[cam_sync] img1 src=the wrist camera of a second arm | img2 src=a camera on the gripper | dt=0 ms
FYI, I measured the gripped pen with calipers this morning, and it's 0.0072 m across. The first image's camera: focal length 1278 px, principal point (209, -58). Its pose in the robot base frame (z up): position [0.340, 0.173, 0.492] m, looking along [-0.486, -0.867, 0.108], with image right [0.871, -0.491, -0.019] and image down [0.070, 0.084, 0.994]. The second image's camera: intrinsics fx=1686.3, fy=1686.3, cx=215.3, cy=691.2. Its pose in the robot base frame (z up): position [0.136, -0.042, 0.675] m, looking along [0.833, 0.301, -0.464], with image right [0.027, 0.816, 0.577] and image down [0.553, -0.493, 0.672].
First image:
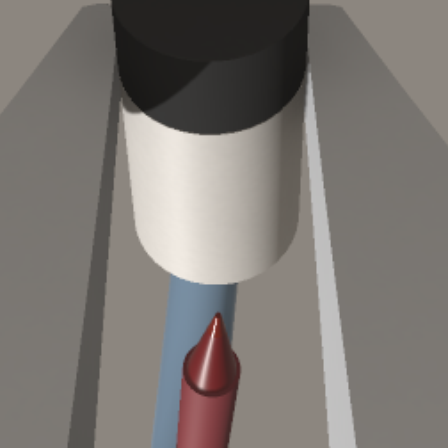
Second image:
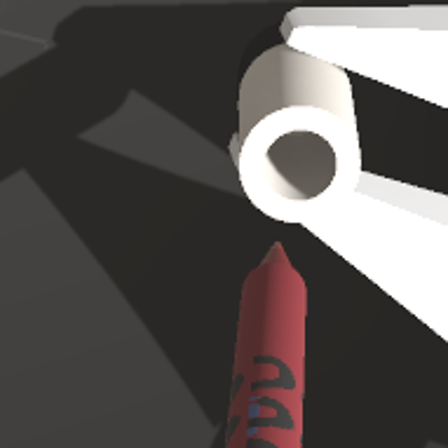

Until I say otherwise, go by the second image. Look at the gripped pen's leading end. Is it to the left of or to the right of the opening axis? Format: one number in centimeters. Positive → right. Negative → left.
-0.3

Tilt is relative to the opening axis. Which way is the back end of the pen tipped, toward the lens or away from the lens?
Toward the lens

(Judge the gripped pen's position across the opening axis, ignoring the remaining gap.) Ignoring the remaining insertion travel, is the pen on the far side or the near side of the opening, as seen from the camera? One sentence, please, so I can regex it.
It is on the near side.

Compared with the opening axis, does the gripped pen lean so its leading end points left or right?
Right

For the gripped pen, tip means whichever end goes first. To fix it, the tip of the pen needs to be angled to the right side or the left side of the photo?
It needs to be angled to the left side.
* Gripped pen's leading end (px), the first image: (218, 315)
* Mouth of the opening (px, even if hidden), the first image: (216, 211)
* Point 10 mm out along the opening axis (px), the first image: (218, 267)
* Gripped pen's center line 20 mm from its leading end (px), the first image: (209, 384)
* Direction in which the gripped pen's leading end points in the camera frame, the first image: [0.05, -0.66, -0.75]
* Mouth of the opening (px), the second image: (299, 165)
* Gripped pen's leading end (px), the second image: (277, 244)
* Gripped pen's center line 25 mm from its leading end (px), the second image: (271, 328)
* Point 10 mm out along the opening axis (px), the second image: (302, 198)
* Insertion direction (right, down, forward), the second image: [0.01, -0.65, 0.76]
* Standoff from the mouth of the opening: 2.7 cm
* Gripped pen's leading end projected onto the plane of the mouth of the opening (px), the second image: (272, 152)
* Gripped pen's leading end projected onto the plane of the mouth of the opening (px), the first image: (214, 177)

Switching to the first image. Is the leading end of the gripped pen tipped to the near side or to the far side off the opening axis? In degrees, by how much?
5 deg to the near side

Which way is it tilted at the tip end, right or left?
right

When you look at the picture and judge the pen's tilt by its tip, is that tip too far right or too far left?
The tip is too far right.
